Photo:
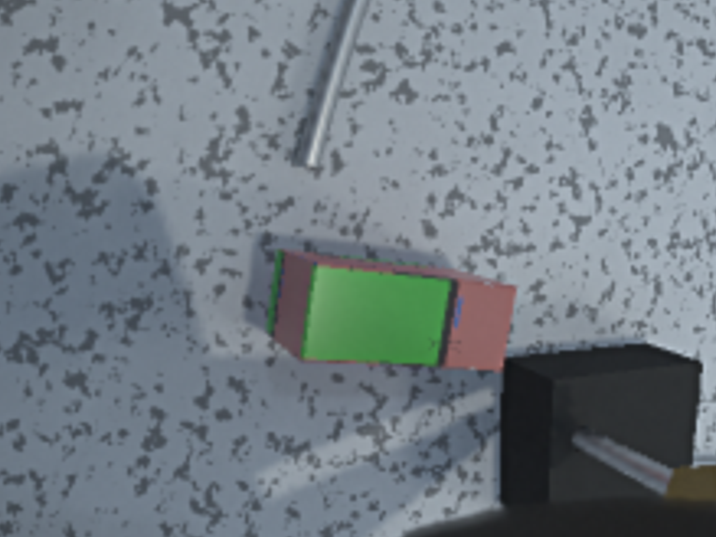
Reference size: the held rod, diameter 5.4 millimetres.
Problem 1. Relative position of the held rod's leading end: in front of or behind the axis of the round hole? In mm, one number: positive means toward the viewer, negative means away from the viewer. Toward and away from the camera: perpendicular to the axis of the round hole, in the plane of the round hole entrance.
+3.3

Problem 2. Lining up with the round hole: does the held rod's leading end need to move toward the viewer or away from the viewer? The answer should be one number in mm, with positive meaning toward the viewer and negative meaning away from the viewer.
-3.3
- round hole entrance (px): (582,438)
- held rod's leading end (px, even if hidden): (580,437)
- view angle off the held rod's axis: 40°
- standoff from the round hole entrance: 3.2 mm
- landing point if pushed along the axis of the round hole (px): (573,433)
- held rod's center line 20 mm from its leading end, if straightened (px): (633,464)
